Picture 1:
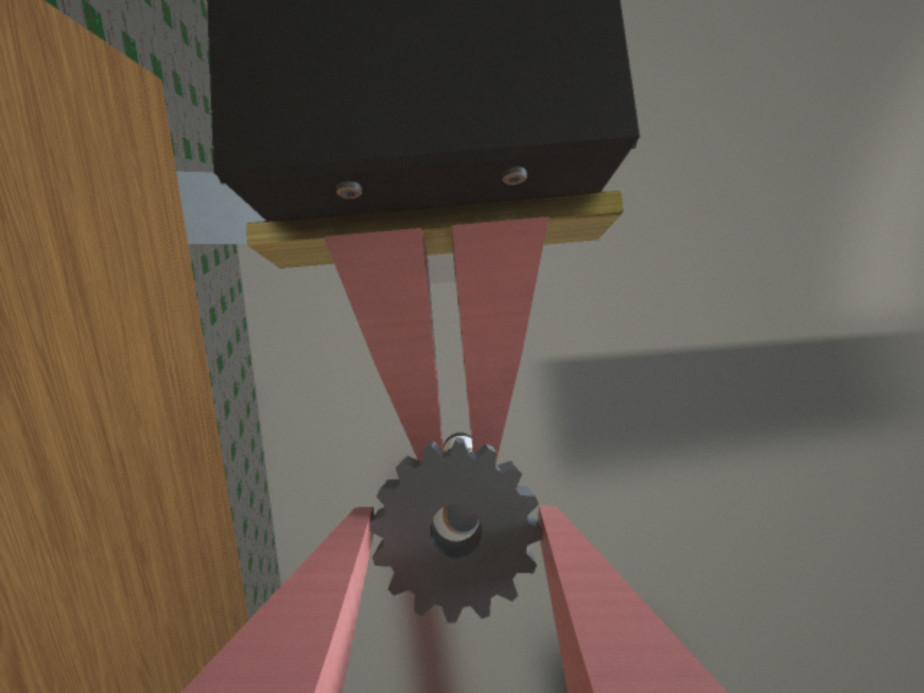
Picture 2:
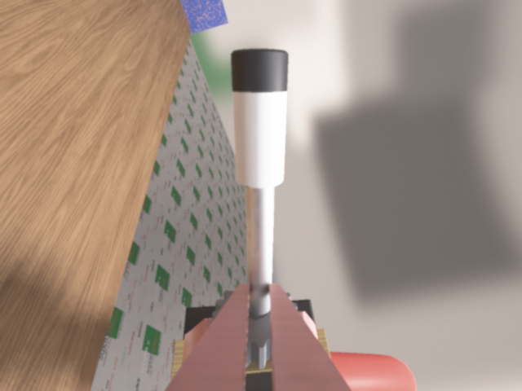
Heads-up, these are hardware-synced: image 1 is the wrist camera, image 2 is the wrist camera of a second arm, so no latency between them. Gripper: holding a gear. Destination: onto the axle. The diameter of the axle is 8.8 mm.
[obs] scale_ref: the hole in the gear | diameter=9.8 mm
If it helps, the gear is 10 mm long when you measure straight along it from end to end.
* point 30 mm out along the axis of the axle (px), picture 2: (259, 358)
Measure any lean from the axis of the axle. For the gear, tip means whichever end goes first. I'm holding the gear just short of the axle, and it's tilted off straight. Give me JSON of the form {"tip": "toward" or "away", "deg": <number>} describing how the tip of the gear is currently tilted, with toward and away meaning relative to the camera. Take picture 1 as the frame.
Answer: {"tip": "away", "deg": 3}
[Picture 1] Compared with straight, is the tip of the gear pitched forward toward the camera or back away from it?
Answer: The tip is pitched back away from the camera.
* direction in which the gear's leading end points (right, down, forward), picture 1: [-0.01, 0.11, 0.99]
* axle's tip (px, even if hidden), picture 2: (259, 307)
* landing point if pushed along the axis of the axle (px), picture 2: (255, 307)
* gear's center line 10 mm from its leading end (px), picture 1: (456, 530)
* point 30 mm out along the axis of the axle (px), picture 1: (465, 577)
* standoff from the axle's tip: 0.9 mm
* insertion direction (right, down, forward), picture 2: [0.00, -0.91, -0.41]
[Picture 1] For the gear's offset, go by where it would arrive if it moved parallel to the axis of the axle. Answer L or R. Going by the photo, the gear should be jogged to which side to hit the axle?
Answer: R
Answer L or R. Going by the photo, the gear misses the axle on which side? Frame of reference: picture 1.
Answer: L
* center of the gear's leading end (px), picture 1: (456, 516)
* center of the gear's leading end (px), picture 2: (255, 309)
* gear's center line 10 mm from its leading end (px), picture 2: (255, 328)
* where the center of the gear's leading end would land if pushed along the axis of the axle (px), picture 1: (456, 515)
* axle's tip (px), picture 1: (463, 515)
